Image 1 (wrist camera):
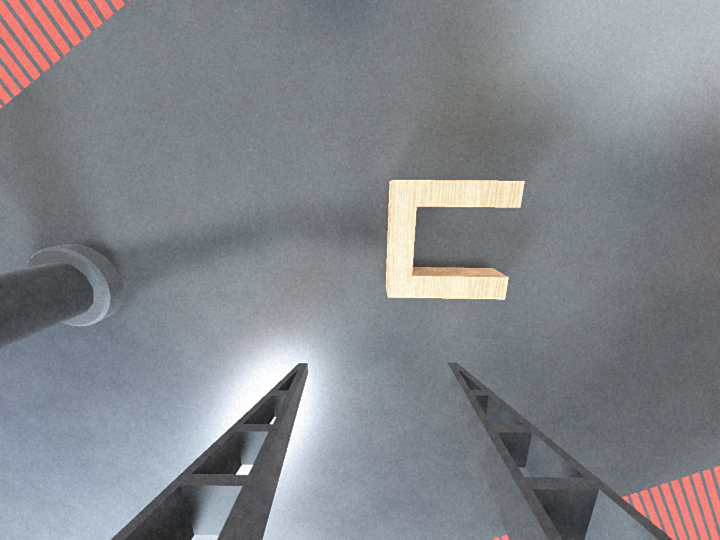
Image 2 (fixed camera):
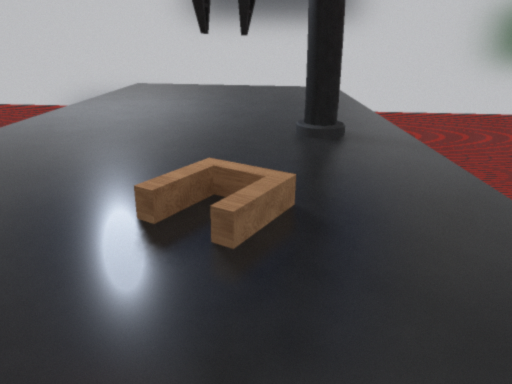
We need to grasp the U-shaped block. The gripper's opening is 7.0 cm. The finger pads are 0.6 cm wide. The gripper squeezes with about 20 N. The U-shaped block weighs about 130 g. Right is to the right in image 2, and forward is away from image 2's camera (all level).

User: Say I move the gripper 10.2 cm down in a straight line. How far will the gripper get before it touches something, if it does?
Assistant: All the way
